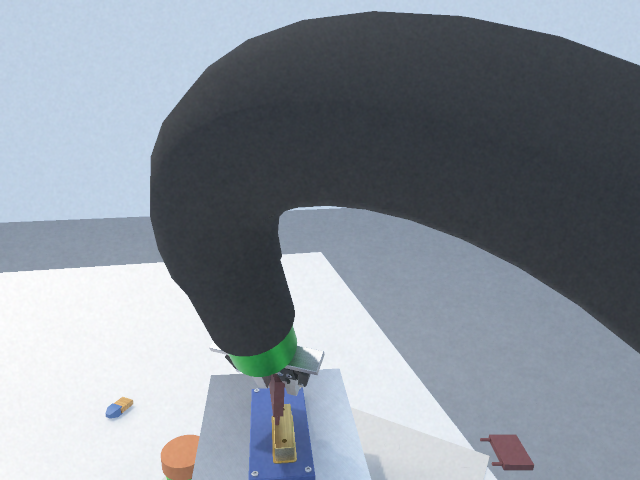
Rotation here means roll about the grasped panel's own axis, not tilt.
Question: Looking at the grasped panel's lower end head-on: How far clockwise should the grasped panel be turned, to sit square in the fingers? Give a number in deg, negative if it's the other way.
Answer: -30
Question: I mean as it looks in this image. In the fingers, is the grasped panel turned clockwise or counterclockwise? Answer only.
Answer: counterclockwise
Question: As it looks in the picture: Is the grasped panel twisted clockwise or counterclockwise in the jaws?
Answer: counterclockwise
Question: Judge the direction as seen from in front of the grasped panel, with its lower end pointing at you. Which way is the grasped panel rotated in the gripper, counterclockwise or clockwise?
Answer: clockwise
